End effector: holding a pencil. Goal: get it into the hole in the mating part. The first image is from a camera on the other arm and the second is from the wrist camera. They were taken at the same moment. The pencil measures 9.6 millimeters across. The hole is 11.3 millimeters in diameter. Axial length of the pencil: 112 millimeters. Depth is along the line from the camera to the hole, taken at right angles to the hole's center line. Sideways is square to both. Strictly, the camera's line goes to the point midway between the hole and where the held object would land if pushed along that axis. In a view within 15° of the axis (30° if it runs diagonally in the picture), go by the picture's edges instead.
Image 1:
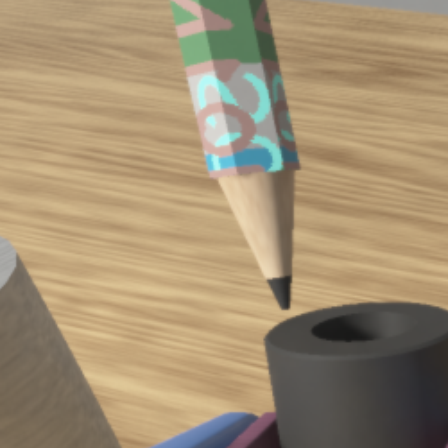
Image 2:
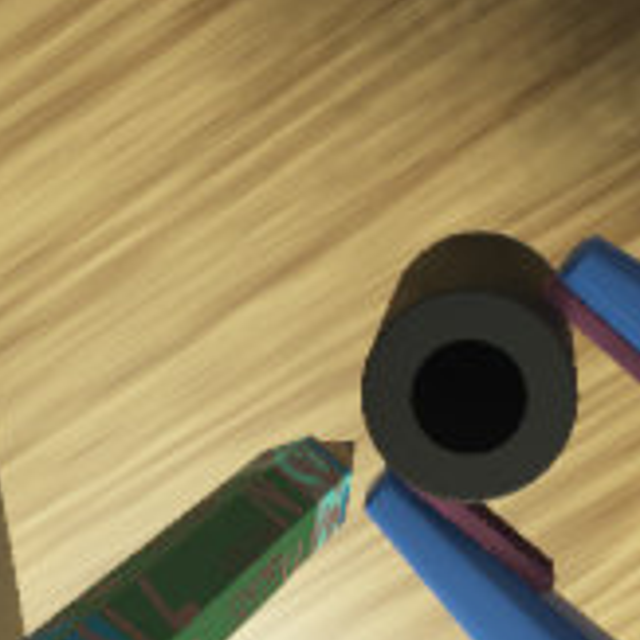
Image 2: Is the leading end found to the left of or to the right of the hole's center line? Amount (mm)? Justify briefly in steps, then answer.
Leading end at (350, 445), hole at (469, 397)
Gap along the axis ≈ 0.2 mm
Pushed straight in, it lands at (350, 445)
Its miss has a component of 119.6 px left
Scale that way ≈ 10.35 px/mm
Offset = 119.6 / 10.35 = 11.6 mm
=> left, 11.6 mm

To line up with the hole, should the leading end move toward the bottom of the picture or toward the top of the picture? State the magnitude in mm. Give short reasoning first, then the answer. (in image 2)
Leading end at (350, 445), hole at (469, 397)
Gap along the axis ≈ 0.2 mm
Pushed straight in, it lands at (350, 445)
Its miss has a component of 47.8 px toward the bottom of the picture
Scale that way ≈ 10.21 px/mm
Offset = 47.8 / 10.21 = 4.7 mm
=> up, 4.7 mm

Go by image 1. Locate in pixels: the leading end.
(286, 309)

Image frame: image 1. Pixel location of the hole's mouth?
(364, 326)

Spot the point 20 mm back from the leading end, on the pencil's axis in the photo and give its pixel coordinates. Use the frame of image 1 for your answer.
(248, 136)

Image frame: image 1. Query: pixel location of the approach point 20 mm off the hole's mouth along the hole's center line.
(342, 144)

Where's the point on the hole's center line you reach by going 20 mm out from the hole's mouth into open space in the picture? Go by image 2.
(462, 445)

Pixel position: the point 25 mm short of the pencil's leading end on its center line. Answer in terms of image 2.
(274, 512)

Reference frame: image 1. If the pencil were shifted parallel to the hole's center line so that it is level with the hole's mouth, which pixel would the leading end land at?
(286, 311)

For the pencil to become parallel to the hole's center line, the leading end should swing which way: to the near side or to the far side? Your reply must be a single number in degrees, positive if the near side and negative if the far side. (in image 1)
-9

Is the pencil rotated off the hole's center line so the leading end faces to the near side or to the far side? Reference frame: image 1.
near side
